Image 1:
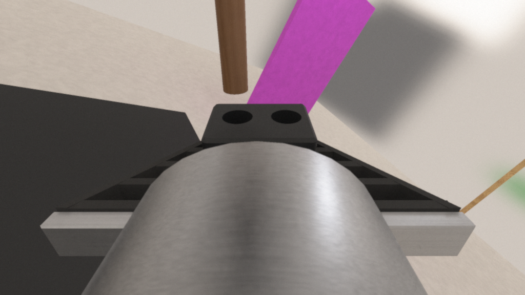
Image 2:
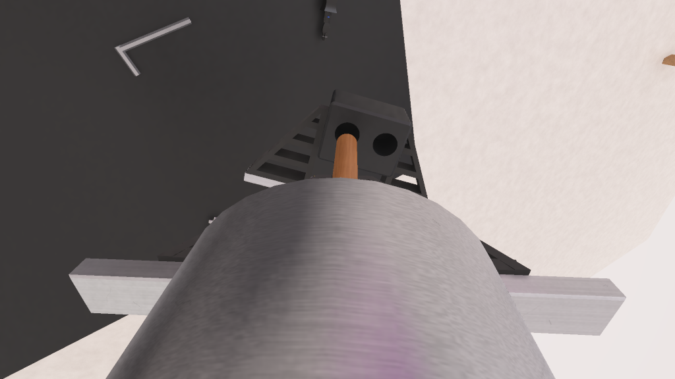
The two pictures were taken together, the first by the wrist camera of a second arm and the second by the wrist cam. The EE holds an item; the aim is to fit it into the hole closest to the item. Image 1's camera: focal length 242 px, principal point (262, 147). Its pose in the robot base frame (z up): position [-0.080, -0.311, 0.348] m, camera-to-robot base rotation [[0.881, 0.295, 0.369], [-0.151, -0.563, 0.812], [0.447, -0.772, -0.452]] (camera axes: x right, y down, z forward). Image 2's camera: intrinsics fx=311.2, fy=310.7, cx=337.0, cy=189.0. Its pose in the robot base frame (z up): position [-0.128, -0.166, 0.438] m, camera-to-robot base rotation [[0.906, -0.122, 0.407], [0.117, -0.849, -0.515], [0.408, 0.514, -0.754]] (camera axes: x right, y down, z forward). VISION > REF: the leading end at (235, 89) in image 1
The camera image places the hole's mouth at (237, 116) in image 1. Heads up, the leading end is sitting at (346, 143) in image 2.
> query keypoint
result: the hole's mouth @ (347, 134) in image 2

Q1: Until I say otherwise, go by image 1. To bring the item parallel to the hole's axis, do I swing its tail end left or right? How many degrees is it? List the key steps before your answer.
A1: Leading end at (235, 89)
20 mm back along its center line: (232, 32)
If it were straight, that would be at (232, 32)
The difference has a component of 0.0 px right
At about 3.0 px/mm, that's 0.0 / 3.0 = 0.0 mm
Its tail end leans asin(0.0 / 20) = 0° that way
Final answer: 0°
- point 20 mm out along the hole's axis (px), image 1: (234, 67)
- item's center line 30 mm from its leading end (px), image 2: (345, 172)
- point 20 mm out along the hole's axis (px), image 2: (346, 150)
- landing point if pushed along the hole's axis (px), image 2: (347, 134)
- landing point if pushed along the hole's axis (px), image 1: (237, 116)
